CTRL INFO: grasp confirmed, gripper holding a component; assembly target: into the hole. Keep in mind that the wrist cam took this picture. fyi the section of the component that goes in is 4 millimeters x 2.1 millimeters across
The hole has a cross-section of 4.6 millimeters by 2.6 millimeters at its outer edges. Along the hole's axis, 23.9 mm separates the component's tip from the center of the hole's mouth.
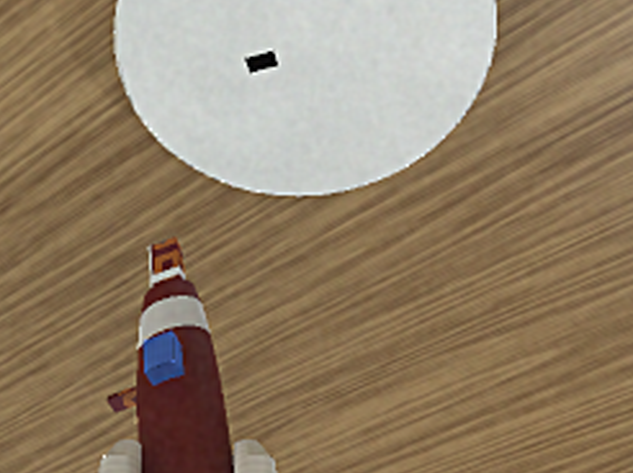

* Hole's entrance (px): (261, 61)
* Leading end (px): (164, 246)
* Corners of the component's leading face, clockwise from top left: (148, 246), (175, 236), (181, 246), (154, 256)
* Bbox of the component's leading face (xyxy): [148, 236, 181, 256]
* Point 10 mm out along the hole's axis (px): (264, 95)
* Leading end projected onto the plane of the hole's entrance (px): (177, 140)
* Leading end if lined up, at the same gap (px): (270, 155)
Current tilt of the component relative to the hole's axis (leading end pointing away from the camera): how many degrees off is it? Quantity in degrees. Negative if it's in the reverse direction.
-1.0
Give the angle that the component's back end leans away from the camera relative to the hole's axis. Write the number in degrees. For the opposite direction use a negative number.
1.0
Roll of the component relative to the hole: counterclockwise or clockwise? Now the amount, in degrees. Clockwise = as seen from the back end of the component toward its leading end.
Can't tell exactly from this view: somewhere between 20.0 deg clockwise and 7.0 deg counterclockwise. I'd look again from closer, or from another side.
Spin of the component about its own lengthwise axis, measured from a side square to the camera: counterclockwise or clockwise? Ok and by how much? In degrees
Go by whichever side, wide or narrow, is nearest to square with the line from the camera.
Can't tell exactly from this view: probably between 10.0 deg counterclockwise and 38.0 deg counterclockwise. A closer look or another angle would help.
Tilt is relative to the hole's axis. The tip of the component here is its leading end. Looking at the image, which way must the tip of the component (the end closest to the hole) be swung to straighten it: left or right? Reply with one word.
right
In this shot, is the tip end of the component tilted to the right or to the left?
It's tilted to the left.
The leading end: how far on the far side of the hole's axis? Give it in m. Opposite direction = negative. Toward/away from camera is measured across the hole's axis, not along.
0.016
